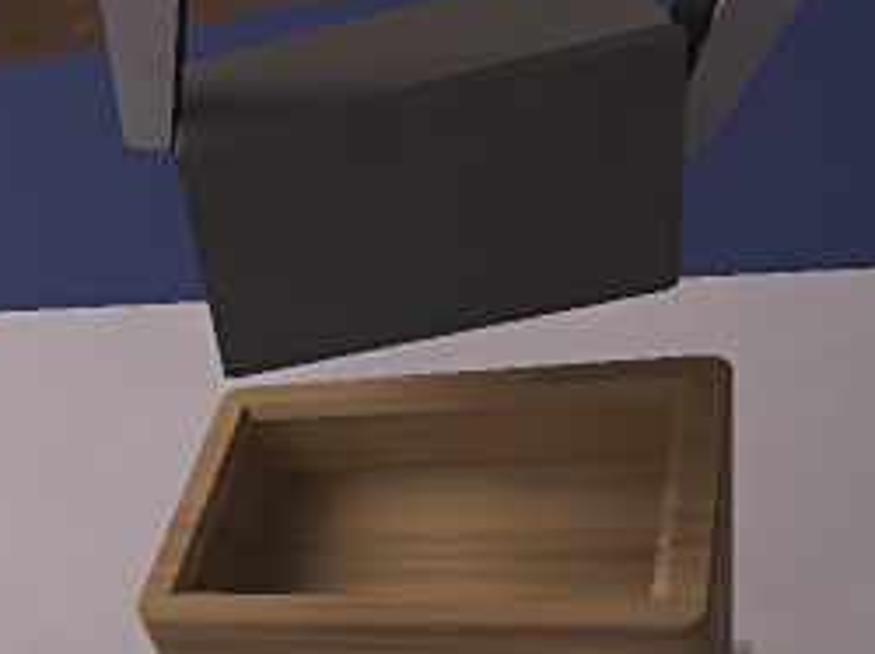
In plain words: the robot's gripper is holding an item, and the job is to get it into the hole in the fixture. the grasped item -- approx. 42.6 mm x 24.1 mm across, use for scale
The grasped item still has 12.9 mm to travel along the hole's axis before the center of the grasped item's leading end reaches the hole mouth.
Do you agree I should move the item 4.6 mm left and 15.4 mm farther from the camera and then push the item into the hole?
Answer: Not yet. That move goes the wrong way. Tilt the item's rear end 5° left and 8° closer to the camera, pivoting on its leading end. Roll it 19° clockwise, as seen from its rear end. Shift the item 4.6 mm left and 15.4 mm closer to the camera. Then push it straight in.
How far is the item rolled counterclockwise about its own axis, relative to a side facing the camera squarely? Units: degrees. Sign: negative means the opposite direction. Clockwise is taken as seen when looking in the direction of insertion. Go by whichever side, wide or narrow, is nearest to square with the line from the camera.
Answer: +4
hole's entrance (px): [424, 487]
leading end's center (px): [429, 286]
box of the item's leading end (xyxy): [232, 198, 666, 379]
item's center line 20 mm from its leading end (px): [408, 85]
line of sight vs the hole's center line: 48°
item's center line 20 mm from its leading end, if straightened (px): [392, 102]
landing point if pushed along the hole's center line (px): [448, 384]
